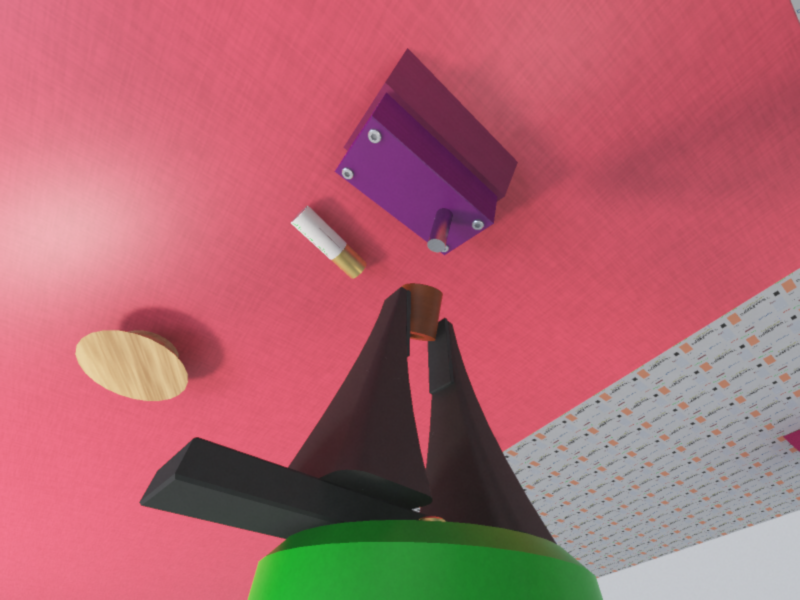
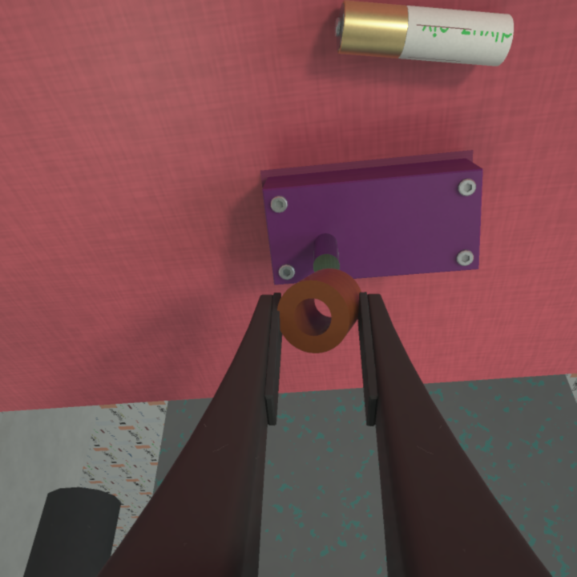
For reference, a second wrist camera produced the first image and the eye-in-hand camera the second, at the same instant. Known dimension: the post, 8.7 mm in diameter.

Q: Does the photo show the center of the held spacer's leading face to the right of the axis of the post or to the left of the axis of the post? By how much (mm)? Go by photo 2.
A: 0.8 mm right
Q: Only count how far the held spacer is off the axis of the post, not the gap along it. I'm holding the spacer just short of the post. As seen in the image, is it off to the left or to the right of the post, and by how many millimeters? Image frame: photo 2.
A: To the right, 0.8 mm
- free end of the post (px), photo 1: x=436, y=245
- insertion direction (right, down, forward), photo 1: [0.25, -0.80, 0.55]
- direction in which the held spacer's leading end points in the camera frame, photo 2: [0.30, -0.18, 0.94]
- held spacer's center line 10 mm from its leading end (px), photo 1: x=417, y=313
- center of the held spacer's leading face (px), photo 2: x=330, y=300
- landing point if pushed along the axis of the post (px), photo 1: x=434, y=245
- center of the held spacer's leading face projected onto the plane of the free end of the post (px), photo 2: x=328, y=265
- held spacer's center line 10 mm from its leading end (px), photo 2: x=322, y=308
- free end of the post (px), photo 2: x=326, y=266
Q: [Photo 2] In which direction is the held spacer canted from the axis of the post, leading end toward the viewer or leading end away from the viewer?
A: away
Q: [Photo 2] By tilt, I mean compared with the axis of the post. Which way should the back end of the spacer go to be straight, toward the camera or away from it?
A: Away from the camera, by 13°.
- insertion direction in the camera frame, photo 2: [0.05, -0.39, 0.92]
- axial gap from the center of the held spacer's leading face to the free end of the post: 27.6 mm
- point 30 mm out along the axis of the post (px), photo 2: x=328, y=305
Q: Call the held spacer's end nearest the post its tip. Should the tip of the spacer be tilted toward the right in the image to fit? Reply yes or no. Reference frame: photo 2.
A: no
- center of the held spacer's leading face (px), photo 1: x=422, y=290
